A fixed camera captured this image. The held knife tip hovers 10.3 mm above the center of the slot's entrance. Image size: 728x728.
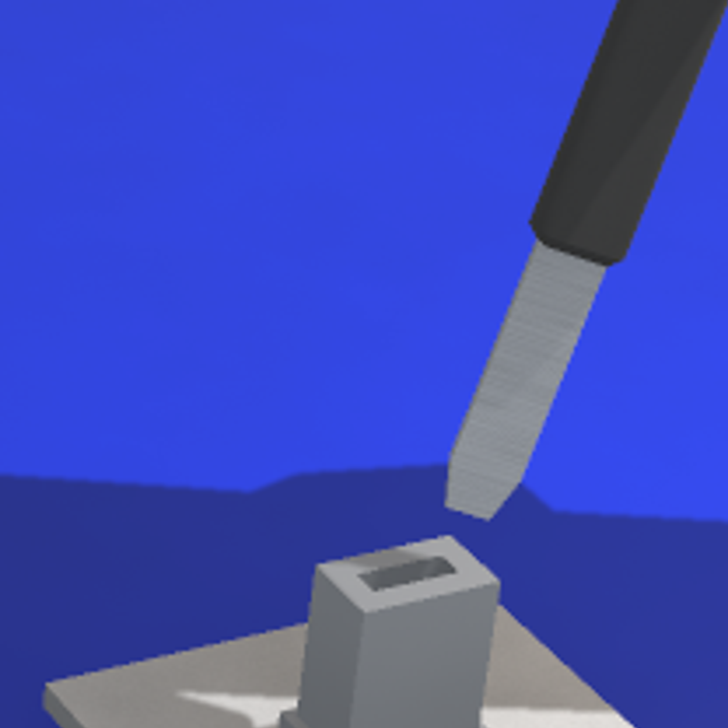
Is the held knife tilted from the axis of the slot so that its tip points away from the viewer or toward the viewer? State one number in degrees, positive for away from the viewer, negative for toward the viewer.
-16
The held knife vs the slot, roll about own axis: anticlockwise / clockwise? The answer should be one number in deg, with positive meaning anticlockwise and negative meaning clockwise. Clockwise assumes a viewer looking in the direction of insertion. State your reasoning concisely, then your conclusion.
Across its tip, its midline runs from [445, 506] to [488, 519]
Matched to the slot, that would run from [449, 509] to [484, 516]
So it's rolled about 20° clockwise
=> -20
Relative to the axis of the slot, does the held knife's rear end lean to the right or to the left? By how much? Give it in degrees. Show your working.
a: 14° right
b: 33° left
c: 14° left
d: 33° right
Tip at [467, 513]
50 mm back along its center line: [580, 230]
If it were straight, that would be at [506, 237]
The difference has a component of 74.3 px to the right
At about 6.29 px/mm, that's 74.3 / 6.29 = 11.8 mm
Its rear end leans asin(11.8 / 50) = 14° that way, so its tip points to the left
=> a
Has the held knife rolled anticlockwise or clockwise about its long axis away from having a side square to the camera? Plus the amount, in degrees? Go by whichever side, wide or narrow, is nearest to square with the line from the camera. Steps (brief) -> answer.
Across its tip, its midline runs from [445, 506] to [488, 519]
Square to the camera, that would run from [444, 503] to [489, 522]
So it's rolled about 22° anticlockwise
=> anticlockwise, 22°
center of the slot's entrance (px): [408, 573]
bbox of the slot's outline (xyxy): [356, 555, 459, 591]
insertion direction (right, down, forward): [-0.11, 0.93, 0.36]
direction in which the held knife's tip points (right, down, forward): [-0.36, 0.93, 0.10]
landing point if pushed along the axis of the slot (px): [459, 567]
